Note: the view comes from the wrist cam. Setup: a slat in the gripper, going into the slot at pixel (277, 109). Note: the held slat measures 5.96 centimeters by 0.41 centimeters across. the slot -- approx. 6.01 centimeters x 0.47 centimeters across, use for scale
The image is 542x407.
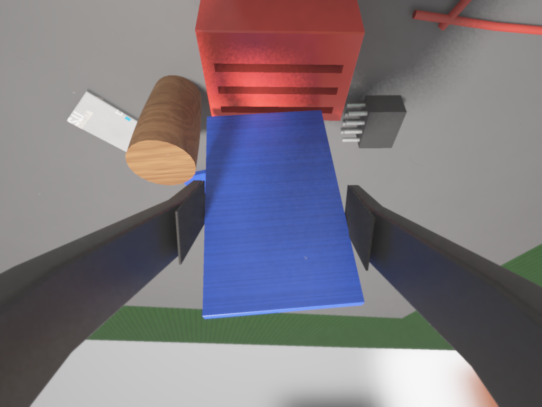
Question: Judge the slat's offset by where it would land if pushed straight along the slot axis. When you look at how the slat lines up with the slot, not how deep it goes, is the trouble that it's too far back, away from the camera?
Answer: No
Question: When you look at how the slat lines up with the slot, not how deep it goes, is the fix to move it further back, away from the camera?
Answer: Yes
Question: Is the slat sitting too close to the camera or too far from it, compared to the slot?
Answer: Too close
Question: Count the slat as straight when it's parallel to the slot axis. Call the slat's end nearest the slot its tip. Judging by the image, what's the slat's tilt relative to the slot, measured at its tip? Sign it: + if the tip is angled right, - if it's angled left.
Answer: -5°
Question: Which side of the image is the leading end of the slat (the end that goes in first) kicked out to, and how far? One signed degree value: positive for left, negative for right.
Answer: 5°
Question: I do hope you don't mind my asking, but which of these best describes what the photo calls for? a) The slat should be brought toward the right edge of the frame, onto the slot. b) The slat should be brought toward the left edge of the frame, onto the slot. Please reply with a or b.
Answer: a
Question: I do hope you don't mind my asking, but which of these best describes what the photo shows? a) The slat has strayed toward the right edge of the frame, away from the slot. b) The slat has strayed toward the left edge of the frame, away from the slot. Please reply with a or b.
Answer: b
